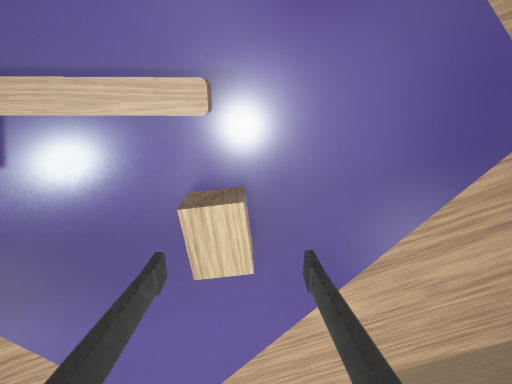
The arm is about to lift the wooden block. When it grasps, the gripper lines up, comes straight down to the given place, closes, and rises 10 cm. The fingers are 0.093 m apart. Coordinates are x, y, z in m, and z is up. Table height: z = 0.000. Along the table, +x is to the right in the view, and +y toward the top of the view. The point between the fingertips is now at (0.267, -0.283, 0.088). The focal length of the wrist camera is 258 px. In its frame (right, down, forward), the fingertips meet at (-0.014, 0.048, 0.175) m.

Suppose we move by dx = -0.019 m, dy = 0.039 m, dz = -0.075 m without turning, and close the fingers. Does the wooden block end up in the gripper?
No
